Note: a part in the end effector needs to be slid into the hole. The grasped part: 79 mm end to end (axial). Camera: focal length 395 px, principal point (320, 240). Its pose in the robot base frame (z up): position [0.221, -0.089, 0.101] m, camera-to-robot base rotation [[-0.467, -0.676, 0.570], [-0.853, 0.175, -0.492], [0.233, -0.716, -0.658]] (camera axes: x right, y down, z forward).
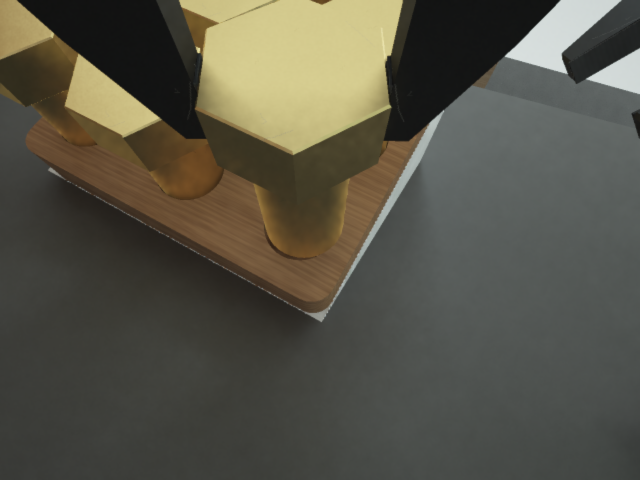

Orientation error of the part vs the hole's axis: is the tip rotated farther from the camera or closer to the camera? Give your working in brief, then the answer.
If it were straight, the part would be seen about 23° from end-on
It's seen about 26° from end-on
Its rear end leans 26 - 23 = 3° farther from the camera, so its tip points closer to the camera
Answer: Closer

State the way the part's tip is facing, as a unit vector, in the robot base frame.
[0.25, -0.37, -0.89]

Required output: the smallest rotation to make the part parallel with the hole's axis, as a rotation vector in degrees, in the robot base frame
[-2, -2, 0]

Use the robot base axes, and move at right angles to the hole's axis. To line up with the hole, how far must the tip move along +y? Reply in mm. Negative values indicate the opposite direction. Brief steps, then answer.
Move right ≈ -1.8 mm, along [-0.36, -0.89, 0.29]
Move farther from the camera ≈ 5.0 mm, along [0.89, -0.22, 0.40]
y: -1.8 × -0.89 + 5.0 × -0.22 = 0.5 mm
Answer: +0.5

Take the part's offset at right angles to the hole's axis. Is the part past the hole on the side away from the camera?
No

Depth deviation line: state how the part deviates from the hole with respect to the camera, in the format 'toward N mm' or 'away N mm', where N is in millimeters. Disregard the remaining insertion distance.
toward 5.0 mm

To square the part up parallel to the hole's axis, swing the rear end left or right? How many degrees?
Left, 1°

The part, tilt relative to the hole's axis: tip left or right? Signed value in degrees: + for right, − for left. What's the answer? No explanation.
-1

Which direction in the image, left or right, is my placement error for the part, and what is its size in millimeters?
Right, 1.8 mm

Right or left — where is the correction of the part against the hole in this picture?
Left

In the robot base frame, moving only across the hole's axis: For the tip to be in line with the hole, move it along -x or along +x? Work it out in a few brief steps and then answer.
Move right ≈ -1.8 mm, along [-0.36, -0.89, 0.29]
Move farther from the camera ≈ 5.0 mm, along [0.89, -0.22, 0.40]
x: -1.8 × -0.36 + 5.0 × 0.89 = 5.1 mm
Answer: +x

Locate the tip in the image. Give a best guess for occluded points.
(304, 223)

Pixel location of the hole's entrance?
(300, 225)

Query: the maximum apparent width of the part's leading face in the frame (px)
67 px

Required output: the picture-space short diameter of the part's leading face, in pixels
59 px

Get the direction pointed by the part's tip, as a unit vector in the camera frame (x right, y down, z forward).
[-0.01, 0.40, 0.91]

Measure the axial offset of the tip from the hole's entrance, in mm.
13.0 mm

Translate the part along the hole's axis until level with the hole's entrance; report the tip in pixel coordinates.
(305, 235)
